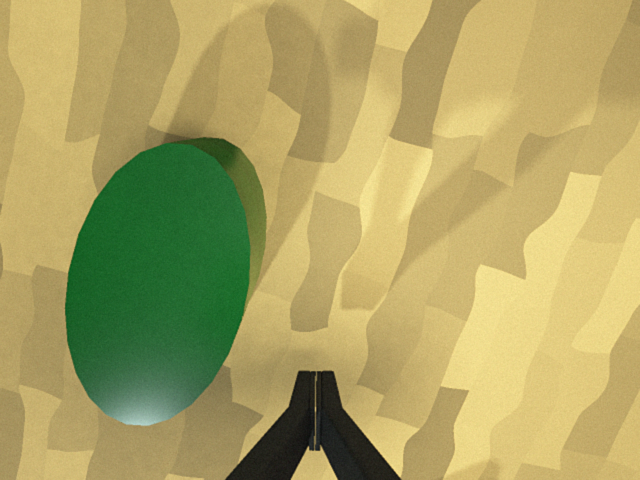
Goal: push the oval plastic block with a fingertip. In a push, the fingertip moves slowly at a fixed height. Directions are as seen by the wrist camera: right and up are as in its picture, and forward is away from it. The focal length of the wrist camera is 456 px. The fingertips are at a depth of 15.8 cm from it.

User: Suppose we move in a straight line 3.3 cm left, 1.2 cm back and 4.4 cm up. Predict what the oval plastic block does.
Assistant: It slides, and turns counterclockwise by about 25° (seen from above).
